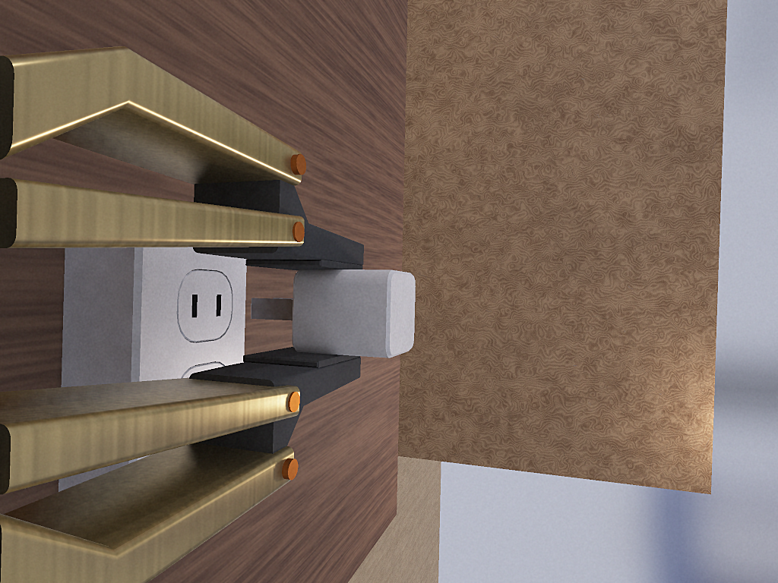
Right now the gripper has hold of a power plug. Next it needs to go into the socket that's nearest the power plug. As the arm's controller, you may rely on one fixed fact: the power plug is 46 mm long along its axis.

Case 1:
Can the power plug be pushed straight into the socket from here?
Yes. It's lined up and straight, so push it straight in.
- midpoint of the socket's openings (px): (207, 305)
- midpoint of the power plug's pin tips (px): (262, 307)
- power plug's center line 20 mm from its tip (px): (320, 310)
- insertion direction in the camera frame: [-0.95, -0.03, 0.30]
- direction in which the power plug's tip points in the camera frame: [-0.95, -0.02, 0.30]
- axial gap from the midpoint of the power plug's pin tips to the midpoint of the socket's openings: 20.4 mm
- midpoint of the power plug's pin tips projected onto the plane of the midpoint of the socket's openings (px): (207, 305)
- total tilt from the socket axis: 0°
